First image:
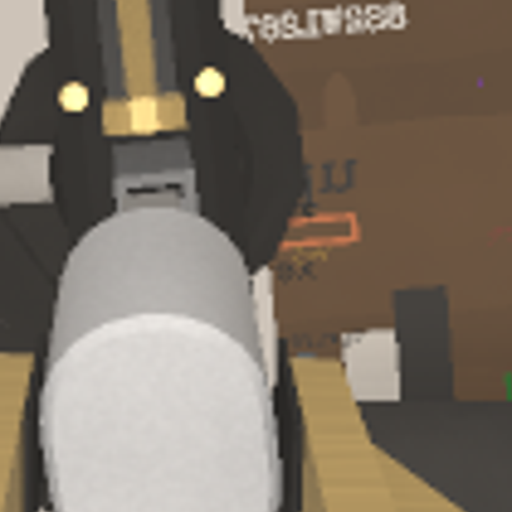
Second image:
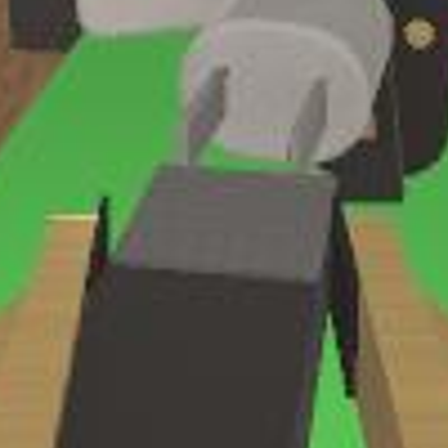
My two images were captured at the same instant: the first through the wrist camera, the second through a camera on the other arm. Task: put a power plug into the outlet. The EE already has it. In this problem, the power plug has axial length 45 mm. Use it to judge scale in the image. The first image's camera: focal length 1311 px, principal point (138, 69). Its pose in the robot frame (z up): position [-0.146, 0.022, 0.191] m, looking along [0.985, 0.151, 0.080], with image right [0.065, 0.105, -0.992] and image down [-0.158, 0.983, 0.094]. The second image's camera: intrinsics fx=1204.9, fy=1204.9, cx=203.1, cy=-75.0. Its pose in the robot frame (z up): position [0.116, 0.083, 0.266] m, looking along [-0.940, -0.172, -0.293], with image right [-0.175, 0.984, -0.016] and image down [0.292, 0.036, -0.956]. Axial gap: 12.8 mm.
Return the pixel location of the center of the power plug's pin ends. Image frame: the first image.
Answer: (158, 250)
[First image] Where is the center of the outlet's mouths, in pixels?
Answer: (161, 242)
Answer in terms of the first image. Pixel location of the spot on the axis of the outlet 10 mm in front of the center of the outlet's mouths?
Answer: (163, 267)
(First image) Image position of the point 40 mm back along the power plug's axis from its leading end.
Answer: (160, 425)
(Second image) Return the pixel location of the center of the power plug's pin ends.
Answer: (236, 158)
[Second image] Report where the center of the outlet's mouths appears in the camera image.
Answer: (246, 215)
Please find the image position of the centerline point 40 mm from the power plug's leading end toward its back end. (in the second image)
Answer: (302, 38)
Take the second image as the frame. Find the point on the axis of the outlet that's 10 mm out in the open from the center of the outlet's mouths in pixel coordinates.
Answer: (259, 174)
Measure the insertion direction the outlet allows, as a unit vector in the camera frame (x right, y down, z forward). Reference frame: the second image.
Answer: [-0.18, 0.22, -0.96]
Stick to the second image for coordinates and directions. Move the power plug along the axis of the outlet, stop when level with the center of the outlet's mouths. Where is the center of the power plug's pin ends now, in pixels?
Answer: (217, 209)
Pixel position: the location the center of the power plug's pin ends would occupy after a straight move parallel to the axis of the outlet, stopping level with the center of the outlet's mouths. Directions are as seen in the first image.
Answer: (155, 220)
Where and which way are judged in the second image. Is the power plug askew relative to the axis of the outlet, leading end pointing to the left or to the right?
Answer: Left
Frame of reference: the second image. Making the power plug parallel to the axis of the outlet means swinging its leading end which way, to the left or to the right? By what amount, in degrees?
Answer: Right, 4.1°
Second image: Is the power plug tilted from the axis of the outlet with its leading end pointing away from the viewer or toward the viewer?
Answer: Away
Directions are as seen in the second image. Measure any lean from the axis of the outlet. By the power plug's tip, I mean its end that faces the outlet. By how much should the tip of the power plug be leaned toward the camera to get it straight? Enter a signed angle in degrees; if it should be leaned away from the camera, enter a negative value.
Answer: 3.2°
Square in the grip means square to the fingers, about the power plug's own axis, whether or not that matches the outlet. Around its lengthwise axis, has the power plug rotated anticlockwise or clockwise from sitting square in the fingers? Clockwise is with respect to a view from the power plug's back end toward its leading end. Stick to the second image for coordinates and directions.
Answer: Anticlockwise
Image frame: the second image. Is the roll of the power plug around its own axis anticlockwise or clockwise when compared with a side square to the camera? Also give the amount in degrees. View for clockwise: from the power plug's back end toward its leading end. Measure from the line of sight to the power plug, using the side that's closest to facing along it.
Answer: Clockwise, 24.8°
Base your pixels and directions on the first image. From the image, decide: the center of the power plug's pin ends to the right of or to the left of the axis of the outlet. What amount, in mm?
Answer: 0 mm
